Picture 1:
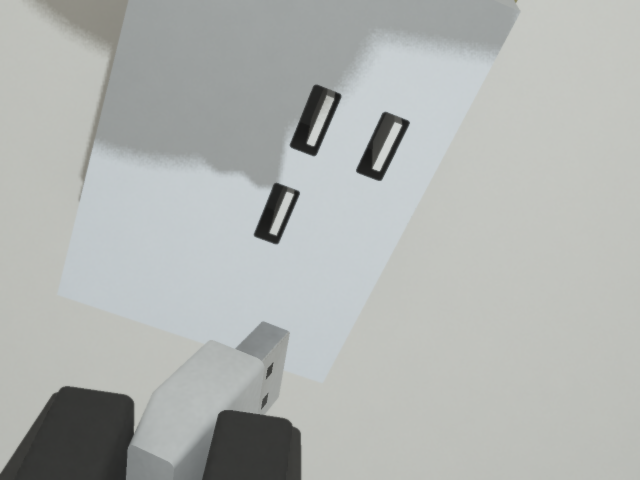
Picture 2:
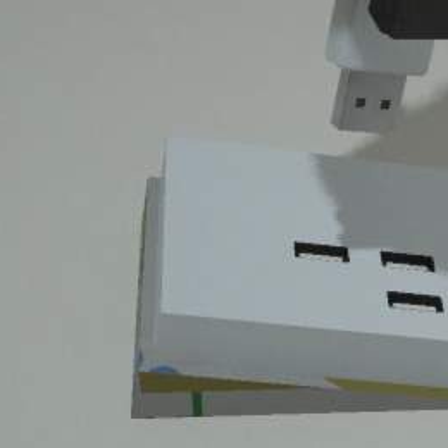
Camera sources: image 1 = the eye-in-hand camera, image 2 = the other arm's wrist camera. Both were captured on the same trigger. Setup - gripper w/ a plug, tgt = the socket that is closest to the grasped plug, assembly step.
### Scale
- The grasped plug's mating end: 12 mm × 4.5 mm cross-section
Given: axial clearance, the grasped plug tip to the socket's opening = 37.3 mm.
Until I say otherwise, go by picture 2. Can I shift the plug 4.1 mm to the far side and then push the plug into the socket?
No. Tilt the plug's tail end 5° right and 20° to the near side, pivoting on its tip. Turn it 13° clockwise, as seen from its tail end. Then make that move, and slide it straight in.
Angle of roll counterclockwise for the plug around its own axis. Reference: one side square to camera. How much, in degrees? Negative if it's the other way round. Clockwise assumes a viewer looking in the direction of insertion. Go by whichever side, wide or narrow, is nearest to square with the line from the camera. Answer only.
27
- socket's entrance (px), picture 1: (276, 214)
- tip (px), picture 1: (271, 359)
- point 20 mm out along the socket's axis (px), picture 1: (262, 276)
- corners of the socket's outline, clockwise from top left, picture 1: (274, 181), (301, 191), (278, 245), (252, 236)
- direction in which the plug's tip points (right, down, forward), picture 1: [0.39, -0.37, 0.84]
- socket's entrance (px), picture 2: (321, 252)
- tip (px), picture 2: (361, 129)
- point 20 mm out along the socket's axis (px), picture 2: (343, 184)
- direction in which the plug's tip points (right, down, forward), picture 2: [-0.16, 0.87, 0.46]
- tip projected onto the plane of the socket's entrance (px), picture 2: (318, 264)
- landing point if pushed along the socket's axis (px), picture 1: (294, 226)
